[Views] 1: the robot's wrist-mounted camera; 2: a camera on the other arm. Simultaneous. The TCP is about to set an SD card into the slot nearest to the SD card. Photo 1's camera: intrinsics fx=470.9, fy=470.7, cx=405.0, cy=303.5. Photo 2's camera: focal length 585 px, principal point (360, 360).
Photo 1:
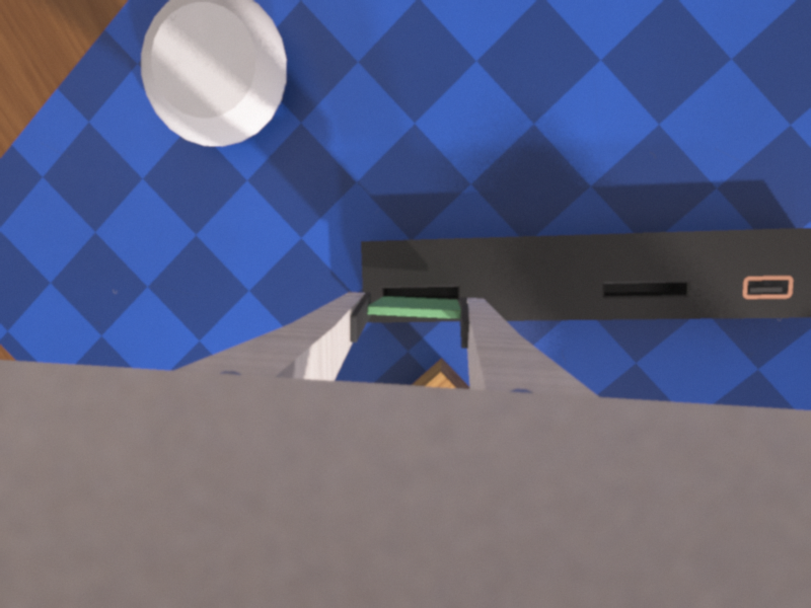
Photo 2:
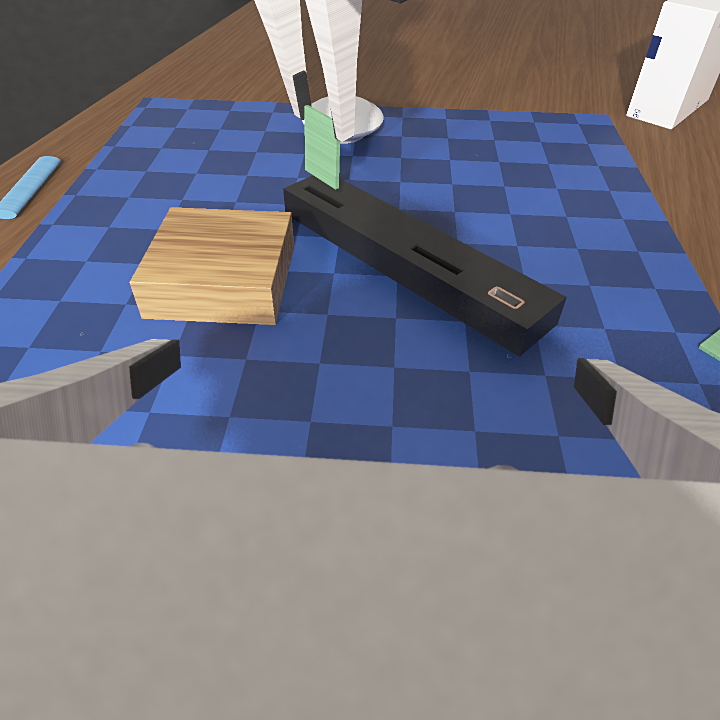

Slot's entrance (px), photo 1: (419, 293)
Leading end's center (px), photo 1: (420, 301)
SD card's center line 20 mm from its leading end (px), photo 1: (416, 307)
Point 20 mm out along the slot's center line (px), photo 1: (415, 300)
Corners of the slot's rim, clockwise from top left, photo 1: (382, 288), (457, 286), (458, 299), (382, 300)
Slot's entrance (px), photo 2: (323, 196)
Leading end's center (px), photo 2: (321, 179)
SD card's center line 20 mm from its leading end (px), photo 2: (321, 139)
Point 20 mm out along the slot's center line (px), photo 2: (322, 158)
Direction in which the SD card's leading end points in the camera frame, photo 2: [-0.05, 0.71, 0.70]
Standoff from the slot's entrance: 10 mm
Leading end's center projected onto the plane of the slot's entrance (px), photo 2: (322, 197)
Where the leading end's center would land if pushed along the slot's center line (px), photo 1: (422, 297)
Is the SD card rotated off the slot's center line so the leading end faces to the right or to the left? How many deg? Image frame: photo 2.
Left, 2.5 degrees
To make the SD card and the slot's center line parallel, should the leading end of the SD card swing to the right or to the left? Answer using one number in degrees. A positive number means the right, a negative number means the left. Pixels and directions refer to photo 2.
+2.5
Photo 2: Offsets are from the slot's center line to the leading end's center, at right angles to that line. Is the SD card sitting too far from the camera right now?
No
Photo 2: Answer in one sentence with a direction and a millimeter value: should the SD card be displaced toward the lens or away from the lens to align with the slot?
It should be displaced 2 mm away from the lens.
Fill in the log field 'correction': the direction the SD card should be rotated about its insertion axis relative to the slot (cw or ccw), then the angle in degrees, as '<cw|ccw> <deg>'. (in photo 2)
ccw 3.8
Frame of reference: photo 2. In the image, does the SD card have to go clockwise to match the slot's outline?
No.
